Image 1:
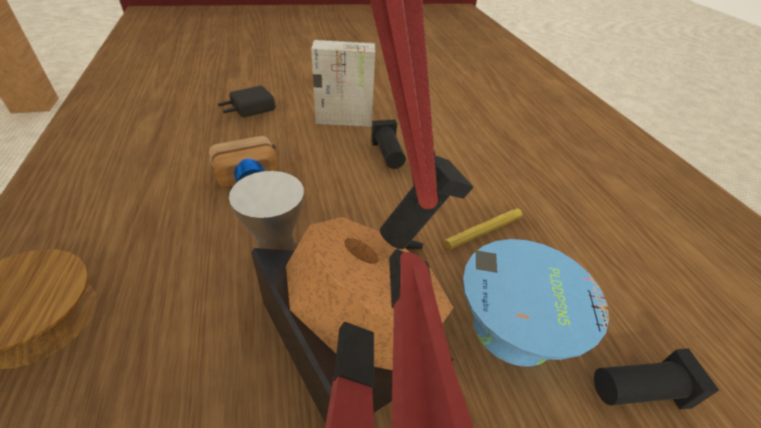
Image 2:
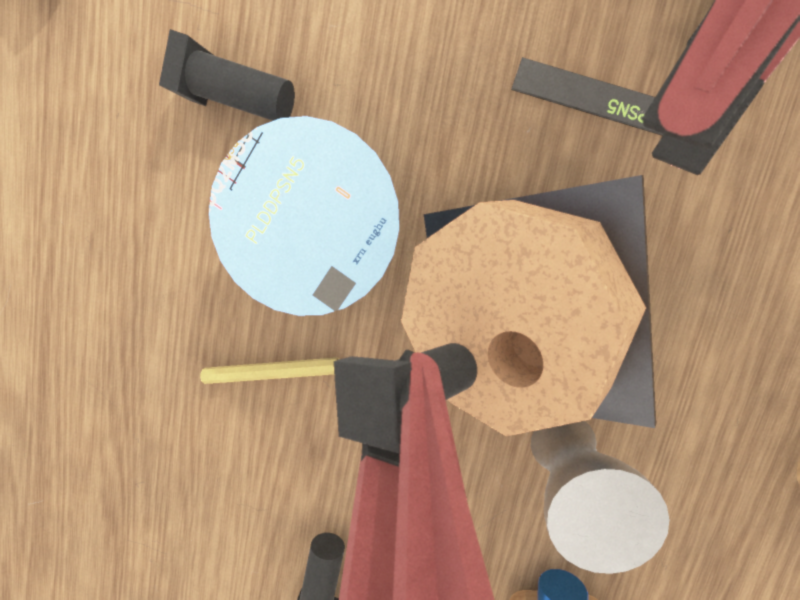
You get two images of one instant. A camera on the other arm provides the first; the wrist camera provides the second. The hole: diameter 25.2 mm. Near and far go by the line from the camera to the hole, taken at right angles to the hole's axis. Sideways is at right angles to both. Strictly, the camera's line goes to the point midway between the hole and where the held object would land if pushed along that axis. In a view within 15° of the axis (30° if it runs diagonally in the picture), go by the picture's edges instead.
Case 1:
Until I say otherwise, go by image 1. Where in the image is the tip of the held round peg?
x=393, y=237
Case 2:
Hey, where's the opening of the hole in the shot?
x=361, y=250
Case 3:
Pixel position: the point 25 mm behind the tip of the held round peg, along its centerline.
x=415, y=210
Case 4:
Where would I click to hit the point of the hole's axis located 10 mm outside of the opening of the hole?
x=369, y=238
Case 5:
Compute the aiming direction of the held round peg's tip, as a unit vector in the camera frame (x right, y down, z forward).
[-0.55, 0.71, 0.43]
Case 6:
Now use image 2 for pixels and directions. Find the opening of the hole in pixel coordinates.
x=514, y=359
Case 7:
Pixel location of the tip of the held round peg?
x=455, y=366
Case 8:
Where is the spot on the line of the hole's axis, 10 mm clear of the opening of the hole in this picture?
x=504, y=367
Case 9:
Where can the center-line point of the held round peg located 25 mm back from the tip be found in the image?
x=423, y=380
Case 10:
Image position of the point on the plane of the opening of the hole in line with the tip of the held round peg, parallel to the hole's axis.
x=469, y=358
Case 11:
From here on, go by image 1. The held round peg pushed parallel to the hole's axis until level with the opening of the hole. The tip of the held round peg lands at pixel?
x=383, y=251
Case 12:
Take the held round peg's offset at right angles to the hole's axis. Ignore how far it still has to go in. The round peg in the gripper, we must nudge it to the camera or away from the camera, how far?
To the camera, 18.8 mm.
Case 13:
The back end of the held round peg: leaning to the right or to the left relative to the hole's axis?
Right
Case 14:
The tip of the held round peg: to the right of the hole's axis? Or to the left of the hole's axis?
Right
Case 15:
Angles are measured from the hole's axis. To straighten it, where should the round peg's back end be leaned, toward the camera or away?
It should be leaned away from the camera.
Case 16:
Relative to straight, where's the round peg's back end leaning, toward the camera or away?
It's leaning toward the camera.
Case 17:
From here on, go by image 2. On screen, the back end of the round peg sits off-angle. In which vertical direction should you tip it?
Down
